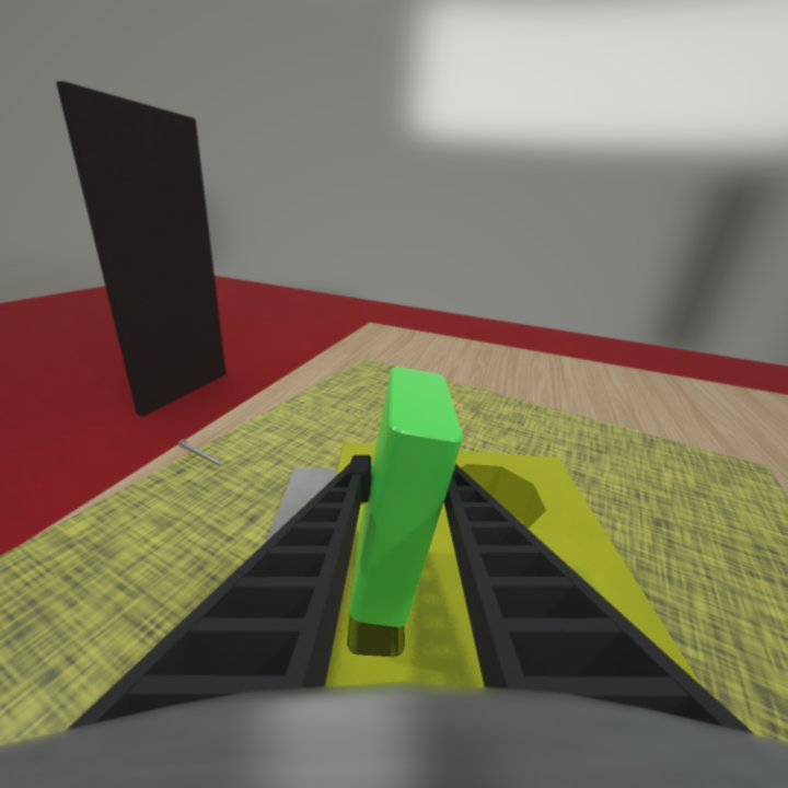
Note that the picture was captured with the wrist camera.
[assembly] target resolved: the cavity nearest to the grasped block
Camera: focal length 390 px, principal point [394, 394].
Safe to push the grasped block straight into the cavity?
No. Tilt the grasped block's tail end 6 degrees left and 3 degrees closer to the camera, pivoting on its bottom. Then push it straight in.
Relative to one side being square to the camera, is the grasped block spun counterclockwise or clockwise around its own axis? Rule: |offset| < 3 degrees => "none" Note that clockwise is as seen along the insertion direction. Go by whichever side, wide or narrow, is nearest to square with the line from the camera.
Counterclockwise
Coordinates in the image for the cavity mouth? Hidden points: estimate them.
[378, 592]
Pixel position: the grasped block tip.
[380, 566]
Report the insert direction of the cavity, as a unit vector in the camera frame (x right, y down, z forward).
[-0.08, 0.89, 0.44]
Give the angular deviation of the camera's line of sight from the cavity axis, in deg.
37 degrees
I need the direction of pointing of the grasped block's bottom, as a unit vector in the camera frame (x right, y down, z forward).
[-0.19, 0.90, 0.40]
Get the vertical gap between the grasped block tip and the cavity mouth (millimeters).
14.5 mm
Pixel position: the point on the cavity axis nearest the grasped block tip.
[380, 566]
